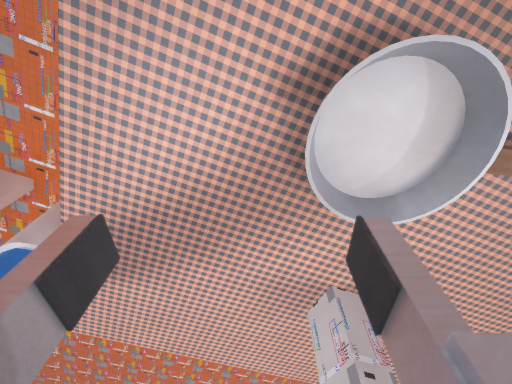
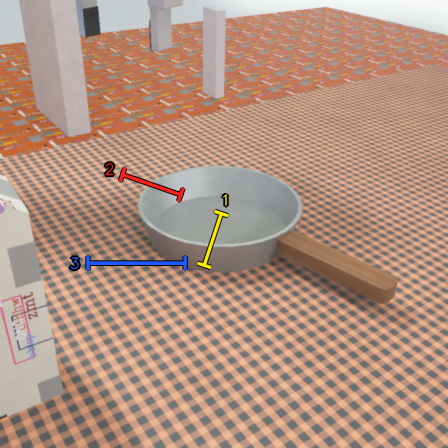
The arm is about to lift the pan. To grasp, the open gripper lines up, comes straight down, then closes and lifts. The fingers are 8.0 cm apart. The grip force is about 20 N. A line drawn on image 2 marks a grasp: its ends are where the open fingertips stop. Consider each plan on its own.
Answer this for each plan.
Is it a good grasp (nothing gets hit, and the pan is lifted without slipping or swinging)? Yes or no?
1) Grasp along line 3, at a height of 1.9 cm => No
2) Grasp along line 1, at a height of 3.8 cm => No
